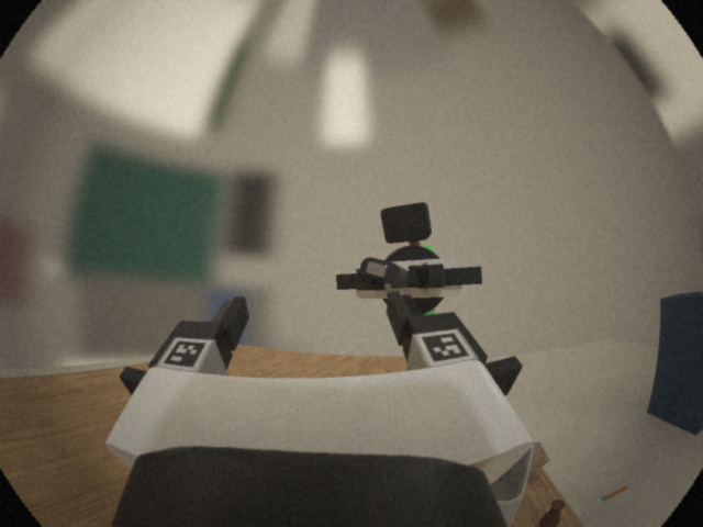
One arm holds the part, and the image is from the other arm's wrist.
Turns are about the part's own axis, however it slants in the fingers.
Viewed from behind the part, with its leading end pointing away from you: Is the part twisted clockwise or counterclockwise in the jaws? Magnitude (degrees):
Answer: 17° counterclockwise

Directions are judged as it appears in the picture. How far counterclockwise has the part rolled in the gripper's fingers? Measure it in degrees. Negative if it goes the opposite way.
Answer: -17
